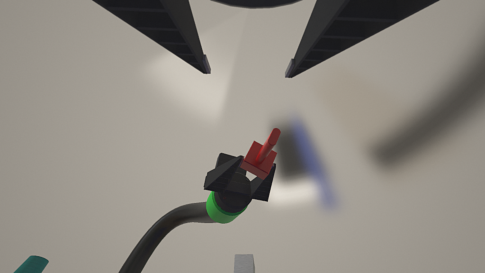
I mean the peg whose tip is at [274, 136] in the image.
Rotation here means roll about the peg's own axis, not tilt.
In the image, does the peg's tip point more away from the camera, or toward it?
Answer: toward
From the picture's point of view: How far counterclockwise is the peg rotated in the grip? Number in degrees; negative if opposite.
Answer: -20
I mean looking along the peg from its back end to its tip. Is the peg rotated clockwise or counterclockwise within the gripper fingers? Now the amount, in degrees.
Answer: counterclockwise, 20°
